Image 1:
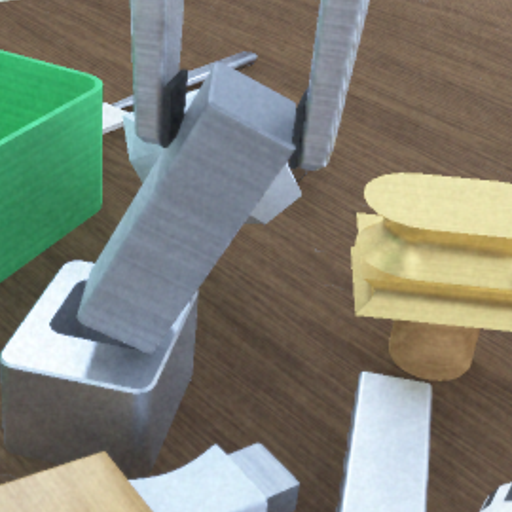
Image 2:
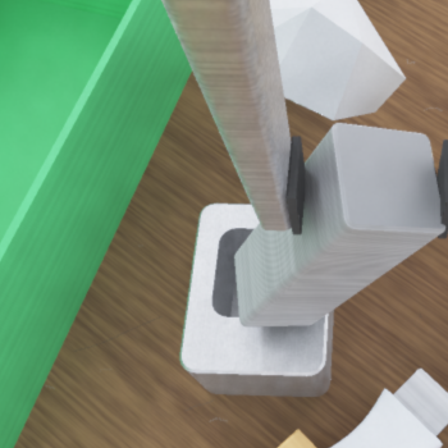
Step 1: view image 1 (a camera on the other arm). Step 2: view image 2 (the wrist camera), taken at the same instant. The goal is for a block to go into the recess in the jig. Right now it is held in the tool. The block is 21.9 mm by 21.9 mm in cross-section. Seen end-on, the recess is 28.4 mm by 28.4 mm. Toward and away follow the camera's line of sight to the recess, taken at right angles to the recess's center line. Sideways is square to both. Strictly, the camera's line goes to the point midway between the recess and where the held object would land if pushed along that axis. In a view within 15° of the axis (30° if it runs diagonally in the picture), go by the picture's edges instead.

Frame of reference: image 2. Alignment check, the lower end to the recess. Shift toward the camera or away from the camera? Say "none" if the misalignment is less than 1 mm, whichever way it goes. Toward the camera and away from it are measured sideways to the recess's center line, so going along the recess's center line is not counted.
Away
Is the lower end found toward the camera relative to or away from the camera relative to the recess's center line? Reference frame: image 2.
Toward
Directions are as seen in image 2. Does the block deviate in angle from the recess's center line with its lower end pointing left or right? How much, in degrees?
Left, 23°
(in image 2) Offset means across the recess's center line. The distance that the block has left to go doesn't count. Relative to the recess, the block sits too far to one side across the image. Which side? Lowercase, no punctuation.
right
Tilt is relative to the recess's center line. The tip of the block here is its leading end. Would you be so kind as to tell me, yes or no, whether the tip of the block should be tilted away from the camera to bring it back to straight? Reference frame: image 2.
No
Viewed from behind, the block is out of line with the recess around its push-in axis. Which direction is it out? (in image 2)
Counterclockwise
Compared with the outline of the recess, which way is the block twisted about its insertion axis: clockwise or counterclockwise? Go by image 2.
It's twisted counterclockwise.
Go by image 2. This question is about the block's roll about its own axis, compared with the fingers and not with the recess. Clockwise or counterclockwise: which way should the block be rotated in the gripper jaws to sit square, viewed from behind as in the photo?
Clockwise
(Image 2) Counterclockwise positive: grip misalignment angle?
+10°
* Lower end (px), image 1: (120, 313)
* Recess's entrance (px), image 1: (112, 312)
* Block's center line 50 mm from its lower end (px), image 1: (211, 171)
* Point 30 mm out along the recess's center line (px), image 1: (113, 215)
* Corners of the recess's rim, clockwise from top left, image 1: (80, 276), (176, 294), (147, 352), (43, 331)
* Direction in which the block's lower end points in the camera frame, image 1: [-0.48, 0.66, 0.57]
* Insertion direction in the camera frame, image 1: [-0.07, 0.83, 0.56]
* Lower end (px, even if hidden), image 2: (274, 289)
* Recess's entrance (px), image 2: (263, 272)
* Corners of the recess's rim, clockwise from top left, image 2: (220, 227), (314, 229), (308, 319), (209, 316)
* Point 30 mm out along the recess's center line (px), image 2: (246, 226)
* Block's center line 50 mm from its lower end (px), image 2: (347, 219)
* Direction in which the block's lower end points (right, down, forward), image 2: [-0.43, 0.33, 0.84]
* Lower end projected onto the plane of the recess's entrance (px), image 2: (276, 296)
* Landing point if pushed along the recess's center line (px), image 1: (119, 330)
